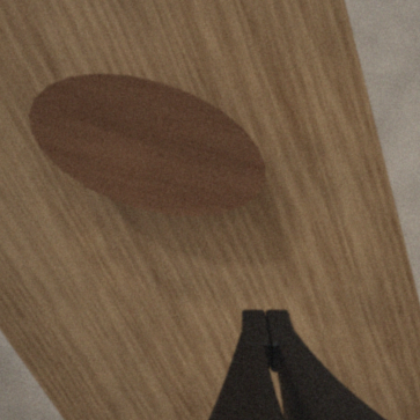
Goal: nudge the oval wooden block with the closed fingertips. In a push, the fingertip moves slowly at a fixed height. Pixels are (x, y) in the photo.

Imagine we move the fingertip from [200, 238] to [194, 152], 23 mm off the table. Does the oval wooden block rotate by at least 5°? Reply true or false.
true

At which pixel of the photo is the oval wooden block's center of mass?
[157, 148]

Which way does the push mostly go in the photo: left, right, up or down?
up
